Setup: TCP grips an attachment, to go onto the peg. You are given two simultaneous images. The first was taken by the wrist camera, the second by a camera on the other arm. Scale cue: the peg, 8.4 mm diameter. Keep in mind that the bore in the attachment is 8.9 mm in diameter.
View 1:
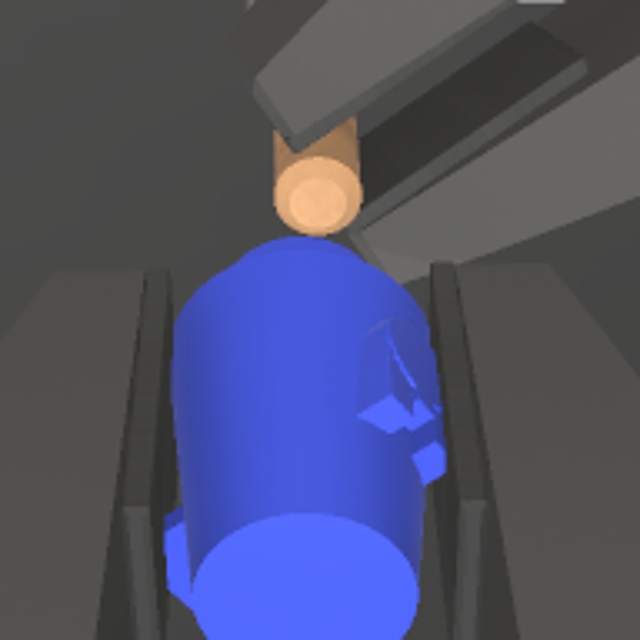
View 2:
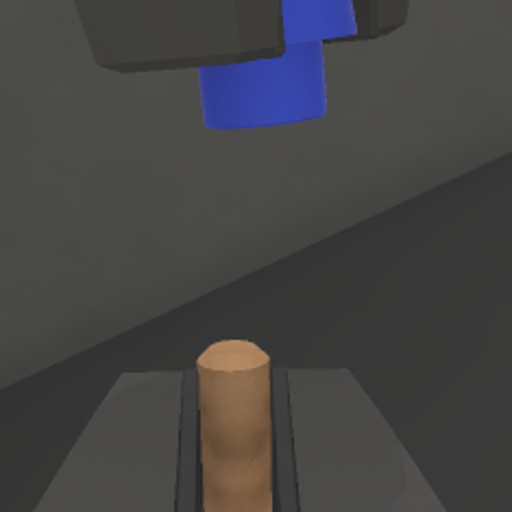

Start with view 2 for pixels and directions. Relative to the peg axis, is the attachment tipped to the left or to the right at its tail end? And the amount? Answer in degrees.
4° left
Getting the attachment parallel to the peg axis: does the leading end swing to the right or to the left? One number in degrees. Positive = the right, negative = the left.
-4
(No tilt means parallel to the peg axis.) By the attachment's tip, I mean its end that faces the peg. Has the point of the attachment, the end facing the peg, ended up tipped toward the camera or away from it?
Toward the camera
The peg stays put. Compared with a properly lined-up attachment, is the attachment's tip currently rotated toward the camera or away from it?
The tip is rotated 2° toward the camera.
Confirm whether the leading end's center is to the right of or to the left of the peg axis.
Right
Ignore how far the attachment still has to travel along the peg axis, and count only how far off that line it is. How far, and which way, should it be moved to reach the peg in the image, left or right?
4 mm left
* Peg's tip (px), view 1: (318, 203)
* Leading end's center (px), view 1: (300, 303)
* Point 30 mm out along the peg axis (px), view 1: (323, 372)
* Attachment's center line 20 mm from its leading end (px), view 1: (302, 458)
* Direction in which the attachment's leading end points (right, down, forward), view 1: [0.00, -0.57, 0.82]
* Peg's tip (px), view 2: (232, 347)
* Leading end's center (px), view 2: (265, 120)
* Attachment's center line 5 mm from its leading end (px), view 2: (261, 73)
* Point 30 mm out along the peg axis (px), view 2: (222, 82)
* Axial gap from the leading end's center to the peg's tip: 26 mm
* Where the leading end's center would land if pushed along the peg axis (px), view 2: (271, 347)
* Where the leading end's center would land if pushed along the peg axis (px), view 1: (298, 164)
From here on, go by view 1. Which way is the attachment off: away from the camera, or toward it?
toward
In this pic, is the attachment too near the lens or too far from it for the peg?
Too near
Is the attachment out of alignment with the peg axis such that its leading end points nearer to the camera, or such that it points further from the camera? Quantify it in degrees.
4° nearer
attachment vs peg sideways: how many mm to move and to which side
2 mm, right
